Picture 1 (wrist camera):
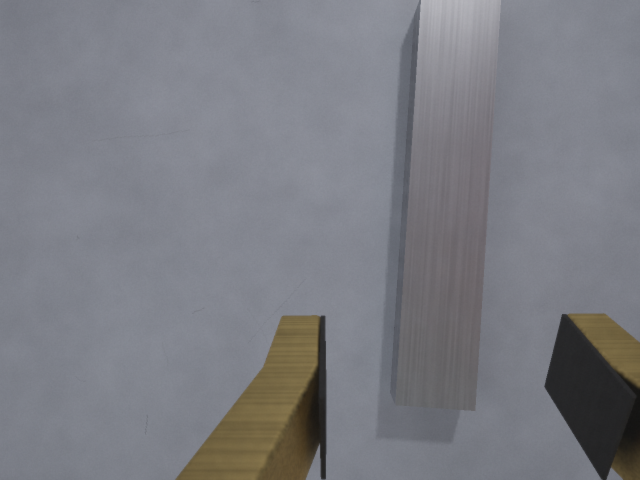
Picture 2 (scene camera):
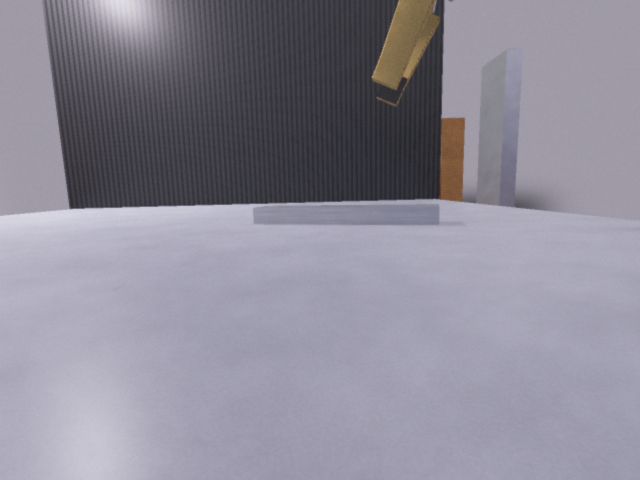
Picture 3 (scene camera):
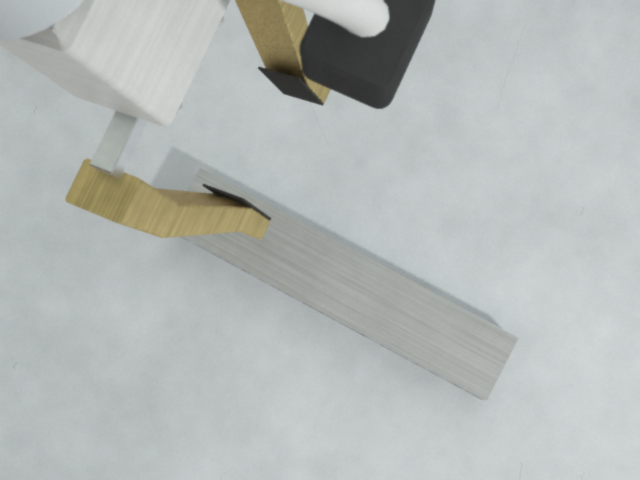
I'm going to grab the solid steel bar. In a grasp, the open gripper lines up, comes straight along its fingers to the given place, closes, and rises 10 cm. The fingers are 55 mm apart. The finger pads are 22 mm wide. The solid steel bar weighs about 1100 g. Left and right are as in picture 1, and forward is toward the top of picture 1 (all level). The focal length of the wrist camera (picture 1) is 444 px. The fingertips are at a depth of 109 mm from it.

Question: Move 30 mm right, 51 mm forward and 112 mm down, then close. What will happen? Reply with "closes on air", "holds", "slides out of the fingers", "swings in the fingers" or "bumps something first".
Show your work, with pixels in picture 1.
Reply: Open fingertips: [387, 195] and [499, 193]
Their height above the table: 12 mm
Way in: clear.
The fingers overlap it by 12 mm from their tips.
Width at the pads: 39 mm
Once gripped, the pads press on it about 5° from head-on.
Weight: about 1100 g
Center of mass: [443, 203]
The pads can hold that.
Answer: holds
